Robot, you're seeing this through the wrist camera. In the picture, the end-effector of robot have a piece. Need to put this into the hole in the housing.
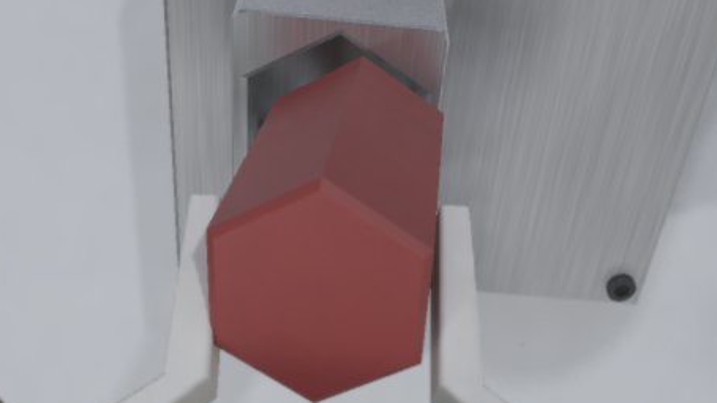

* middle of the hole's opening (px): (333, 137)
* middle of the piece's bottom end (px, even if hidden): (358, 151)
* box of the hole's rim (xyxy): [246, 42, 424, 221]
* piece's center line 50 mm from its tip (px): (320, 287)
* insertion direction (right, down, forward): [0.01, -0.67, 0.74]
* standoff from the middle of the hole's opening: 4.0 mm
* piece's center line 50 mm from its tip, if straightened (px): (350, 327)
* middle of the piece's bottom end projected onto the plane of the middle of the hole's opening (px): (358, 140)
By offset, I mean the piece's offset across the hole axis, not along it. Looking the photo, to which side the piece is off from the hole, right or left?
Right
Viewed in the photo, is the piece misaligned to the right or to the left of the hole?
Right
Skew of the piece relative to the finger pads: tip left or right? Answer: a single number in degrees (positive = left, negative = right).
-6
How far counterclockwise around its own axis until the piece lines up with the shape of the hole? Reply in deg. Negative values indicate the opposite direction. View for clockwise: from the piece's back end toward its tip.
-2
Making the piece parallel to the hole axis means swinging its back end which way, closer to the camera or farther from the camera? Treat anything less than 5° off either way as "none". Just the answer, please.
farther
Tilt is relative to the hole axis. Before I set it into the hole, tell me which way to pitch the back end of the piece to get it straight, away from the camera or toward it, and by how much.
Away from the camera by 6°
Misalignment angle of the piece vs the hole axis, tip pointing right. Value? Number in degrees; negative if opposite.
5
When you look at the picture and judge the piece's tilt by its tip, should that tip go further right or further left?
The tip should go further left.
